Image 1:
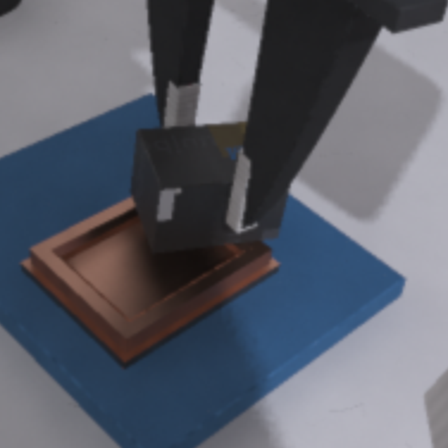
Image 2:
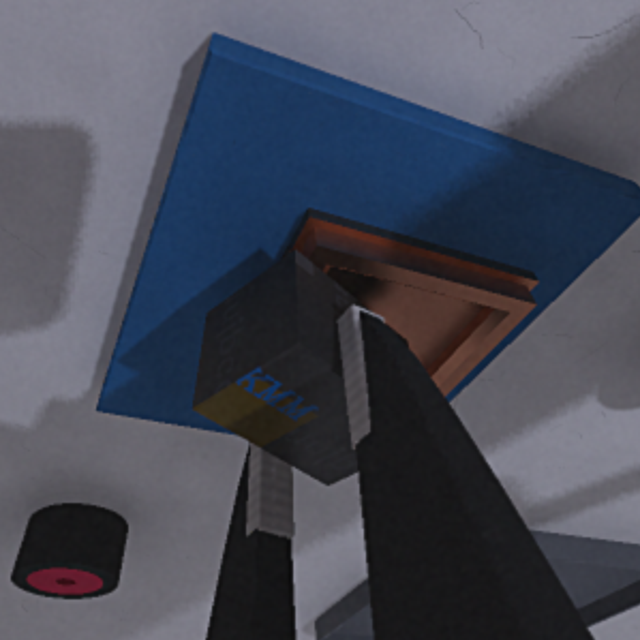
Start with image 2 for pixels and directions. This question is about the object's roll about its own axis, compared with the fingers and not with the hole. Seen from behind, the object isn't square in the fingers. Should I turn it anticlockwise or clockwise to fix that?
anticlockwise

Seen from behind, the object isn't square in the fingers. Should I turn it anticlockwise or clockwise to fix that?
anticlockwise

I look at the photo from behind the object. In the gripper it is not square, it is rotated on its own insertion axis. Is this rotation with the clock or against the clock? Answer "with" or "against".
with

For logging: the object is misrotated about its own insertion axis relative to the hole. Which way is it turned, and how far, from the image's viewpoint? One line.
clockwise 25 degrees

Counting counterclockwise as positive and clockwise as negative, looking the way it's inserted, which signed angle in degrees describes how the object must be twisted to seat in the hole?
25°

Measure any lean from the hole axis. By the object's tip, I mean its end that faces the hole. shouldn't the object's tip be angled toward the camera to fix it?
yes

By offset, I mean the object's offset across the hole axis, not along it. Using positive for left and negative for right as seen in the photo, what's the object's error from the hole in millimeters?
+17 mm

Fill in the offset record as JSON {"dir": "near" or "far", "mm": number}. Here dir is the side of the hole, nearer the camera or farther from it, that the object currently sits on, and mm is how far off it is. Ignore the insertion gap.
{"dir": "near", "mm": 10}

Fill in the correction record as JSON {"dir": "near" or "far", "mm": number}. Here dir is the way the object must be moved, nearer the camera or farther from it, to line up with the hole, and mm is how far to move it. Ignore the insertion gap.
{"dir": "far", "mm": 10}

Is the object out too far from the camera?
No
